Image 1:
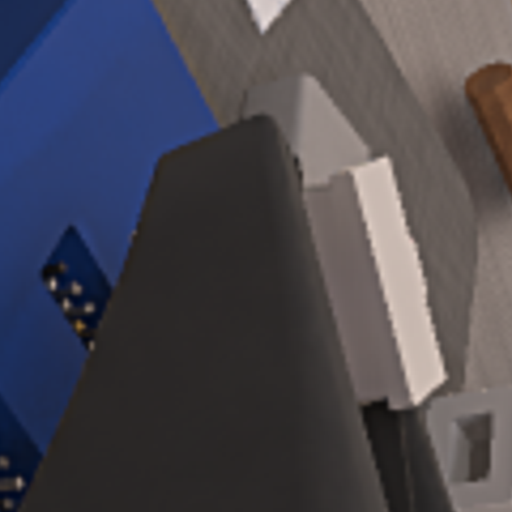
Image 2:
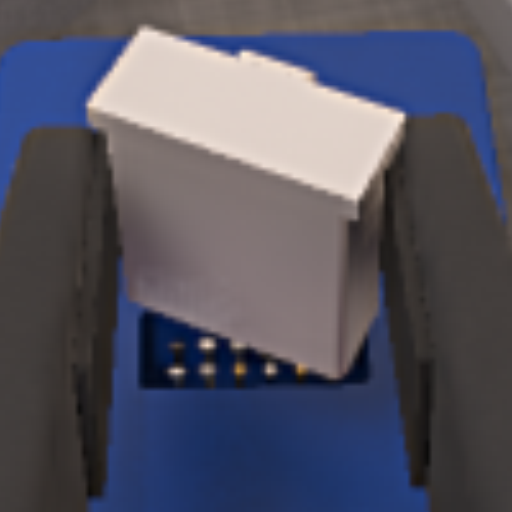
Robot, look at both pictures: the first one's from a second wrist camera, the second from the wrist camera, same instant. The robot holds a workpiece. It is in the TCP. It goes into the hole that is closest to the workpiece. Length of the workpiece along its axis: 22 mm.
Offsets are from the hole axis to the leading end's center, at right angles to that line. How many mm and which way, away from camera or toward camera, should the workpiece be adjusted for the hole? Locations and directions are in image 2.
2.0 mm away from the camera.
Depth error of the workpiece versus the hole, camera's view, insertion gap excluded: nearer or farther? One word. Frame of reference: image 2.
nearer
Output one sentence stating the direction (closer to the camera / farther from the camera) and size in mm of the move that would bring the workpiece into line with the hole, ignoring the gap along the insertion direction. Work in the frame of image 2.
Move it 2.0 mm farther from the camera.
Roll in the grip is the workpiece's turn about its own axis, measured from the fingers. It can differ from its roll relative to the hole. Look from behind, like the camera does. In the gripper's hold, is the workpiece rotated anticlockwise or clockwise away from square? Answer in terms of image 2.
It's rotated clockwise by 27.0 degrees.
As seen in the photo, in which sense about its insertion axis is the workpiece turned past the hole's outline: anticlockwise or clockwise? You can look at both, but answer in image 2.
clockwise
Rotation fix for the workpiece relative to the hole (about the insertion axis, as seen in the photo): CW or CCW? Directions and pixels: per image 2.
CCW
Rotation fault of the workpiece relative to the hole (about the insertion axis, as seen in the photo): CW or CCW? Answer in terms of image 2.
CW
